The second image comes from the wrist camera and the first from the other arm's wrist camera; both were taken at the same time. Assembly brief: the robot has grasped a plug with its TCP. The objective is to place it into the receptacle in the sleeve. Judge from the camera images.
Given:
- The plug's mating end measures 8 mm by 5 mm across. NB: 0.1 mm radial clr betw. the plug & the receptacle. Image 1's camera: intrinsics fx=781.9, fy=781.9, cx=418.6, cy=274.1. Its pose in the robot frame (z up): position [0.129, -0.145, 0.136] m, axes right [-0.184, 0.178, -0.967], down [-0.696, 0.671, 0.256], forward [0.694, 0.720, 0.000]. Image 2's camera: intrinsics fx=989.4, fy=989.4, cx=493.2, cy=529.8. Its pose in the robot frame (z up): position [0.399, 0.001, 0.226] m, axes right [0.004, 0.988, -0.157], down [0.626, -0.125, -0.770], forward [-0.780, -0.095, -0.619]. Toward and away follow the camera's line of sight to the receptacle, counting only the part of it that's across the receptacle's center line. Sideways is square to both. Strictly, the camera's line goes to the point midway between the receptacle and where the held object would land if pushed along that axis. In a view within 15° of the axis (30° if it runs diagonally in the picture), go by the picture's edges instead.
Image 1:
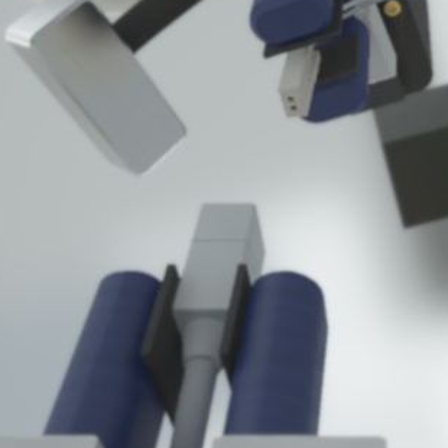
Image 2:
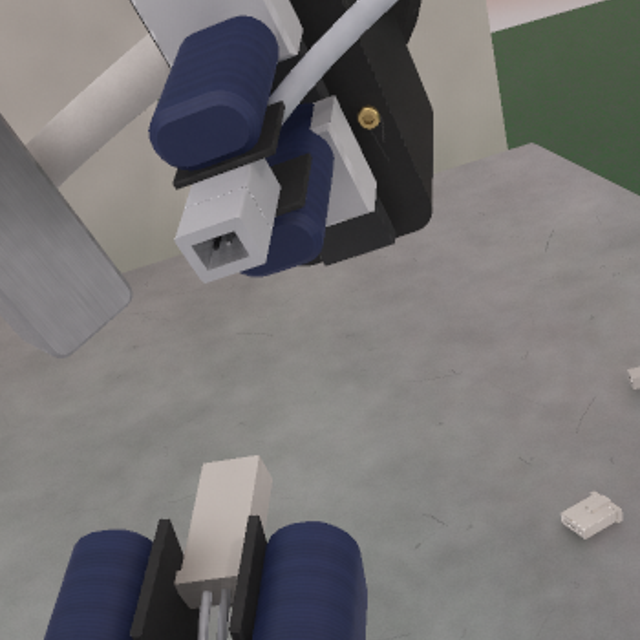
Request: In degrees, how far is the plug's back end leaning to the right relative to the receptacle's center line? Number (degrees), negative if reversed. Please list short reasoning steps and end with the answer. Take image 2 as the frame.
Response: Tip at [238, 469]
20 mm back along its center line: [217, 589]
If it were straight, that would be at [216, 585]
The difference has a component of 1.8 px to the right
At about 8.32 px/mm, that's 1.8 / 8.32 = 0.2 mm
Its back end leans asin(0.2 / 20) = 1° that way, so its tip points to the left
=> 1
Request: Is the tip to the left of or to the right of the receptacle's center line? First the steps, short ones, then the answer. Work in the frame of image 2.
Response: Tip at [238, 469], receptacle at [220, 251]
Gap along the axis ≈ 51.8 mm
Pushed straight in, it lands at [279, 251]
Its miss has a component of 57.2 px to the right
Scale that way ≈ 6.12 px/mm
Offset = 57.2 / 6.12 = 9.3 mm
=> right
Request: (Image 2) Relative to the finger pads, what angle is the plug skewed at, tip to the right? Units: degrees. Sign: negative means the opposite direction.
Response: 1
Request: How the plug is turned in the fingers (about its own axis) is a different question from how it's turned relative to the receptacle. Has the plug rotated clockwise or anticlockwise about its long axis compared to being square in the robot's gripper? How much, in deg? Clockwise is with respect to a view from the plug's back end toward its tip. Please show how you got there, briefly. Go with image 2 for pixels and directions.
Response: Across its tip, its midline runs from [210, 473] to [266, 465]
Square in the fingers, that would run from [209, 470] to [267, 468]
So it's rolled about 10° anticlockwise
=> anticlockwise, 10°
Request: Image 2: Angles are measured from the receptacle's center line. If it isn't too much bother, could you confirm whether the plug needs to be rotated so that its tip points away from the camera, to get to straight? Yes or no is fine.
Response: Yes
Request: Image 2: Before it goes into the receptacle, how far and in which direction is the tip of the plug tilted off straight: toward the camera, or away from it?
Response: 2° toward the camera
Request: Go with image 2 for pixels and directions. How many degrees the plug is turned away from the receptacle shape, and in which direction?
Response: 8° clockwise
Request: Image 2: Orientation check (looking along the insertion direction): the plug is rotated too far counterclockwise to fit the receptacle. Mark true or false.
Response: False
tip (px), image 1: [292, 103]
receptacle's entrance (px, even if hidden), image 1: [234, 229]
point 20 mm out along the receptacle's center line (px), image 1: [250, 159]
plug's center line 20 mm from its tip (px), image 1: [303, 56]
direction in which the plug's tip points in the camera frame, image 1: [-0.03, 0.74, -0.67]
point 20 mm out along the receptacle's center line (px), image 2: [202, 324]
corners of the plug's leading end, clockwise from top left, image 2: [203, 462], [259, 453], [272, 477], [218, 485]
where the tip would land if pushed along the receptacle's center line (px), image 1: [261, 265]
